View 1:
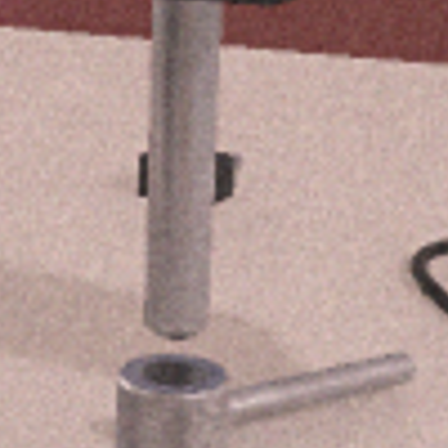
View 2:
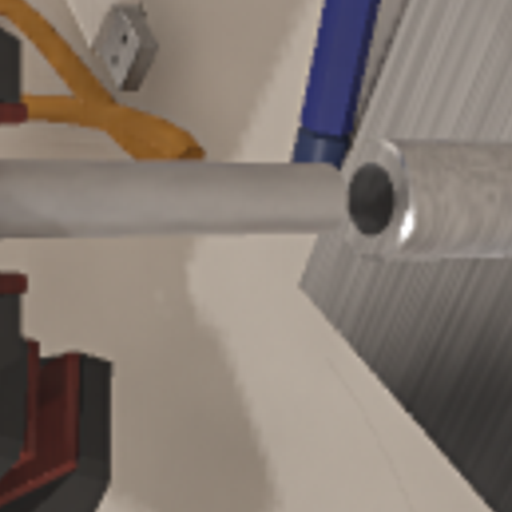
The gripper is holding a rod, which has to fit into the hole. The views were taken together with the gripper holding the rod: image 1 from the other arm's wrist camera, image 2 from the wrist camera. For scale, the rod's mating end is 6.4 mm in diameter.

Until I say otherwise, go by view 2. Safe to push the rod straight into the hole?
Yes. It's lined up and straight, so push it straight in.
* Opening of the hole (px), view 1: (173, 373)
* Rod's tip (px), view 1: (175, 332)
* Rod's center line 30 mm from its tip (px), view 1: (186, 26)
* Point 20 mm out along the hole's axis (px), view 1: (180, 178)
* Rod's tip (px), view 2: (333, 198)
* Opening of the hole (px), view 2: (370, 199)
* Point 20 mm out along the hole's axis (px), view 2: (186, 199)
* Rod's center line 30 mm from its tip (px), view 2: (33, 198)
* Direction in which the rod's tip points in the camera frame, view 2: [0.85, 0.00, 0.52]
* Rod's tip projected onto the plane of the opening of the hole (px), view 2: (371, 198)
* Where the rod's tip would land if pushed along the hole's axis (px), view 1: (174, 373)

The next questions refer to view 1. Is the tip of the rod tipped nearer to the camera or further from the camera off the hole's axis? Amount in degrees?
0 degrees
